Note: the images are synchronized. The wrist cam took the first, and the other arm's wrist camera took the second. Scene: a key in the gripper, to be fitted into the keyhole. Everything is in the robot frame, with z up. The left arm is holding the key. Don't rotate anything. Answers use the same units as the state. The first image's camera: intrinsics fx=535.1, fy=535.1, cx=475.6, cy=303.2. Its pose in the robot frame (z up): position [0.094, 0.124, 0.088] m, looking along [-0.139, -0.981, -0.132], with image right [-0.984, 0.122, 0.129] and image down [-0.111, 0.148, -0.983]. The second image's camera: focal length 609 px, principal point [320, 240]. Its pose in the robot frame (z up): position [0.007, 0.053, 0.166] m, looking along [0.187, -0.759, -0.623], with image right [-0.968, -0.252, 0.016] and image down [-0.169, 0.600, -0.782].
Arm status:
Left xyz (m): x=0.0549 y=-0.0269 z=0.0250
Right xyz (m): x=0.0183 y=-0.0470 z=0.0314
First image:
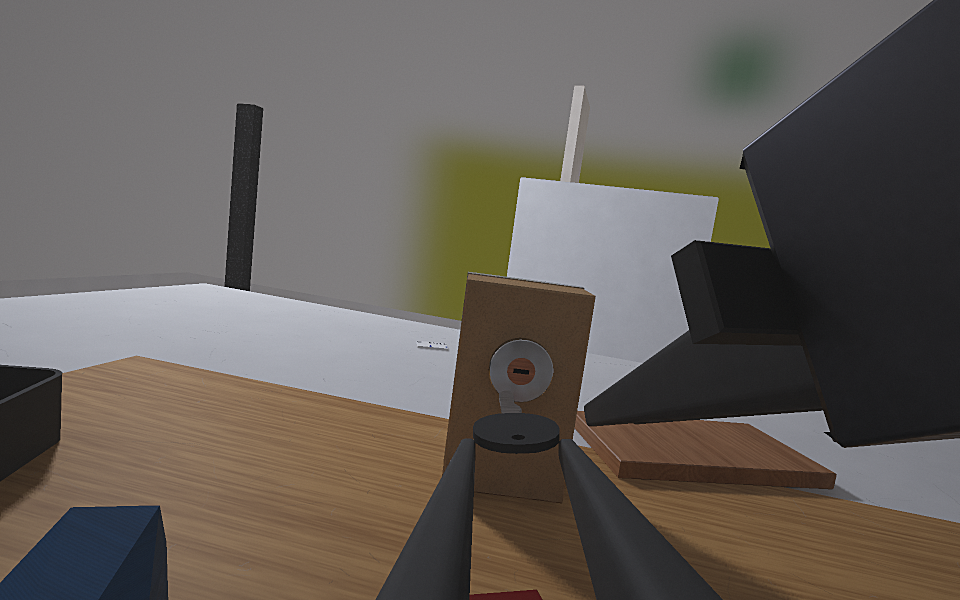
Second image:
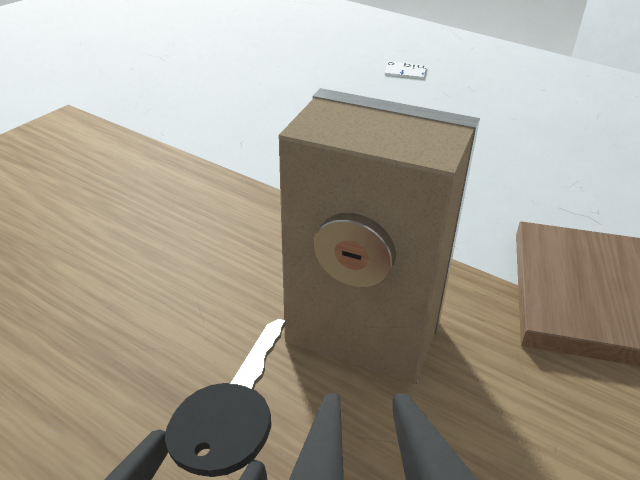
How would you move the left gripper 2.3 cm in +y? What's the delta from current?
x=0.0000 y=0.0230 z=0.0000
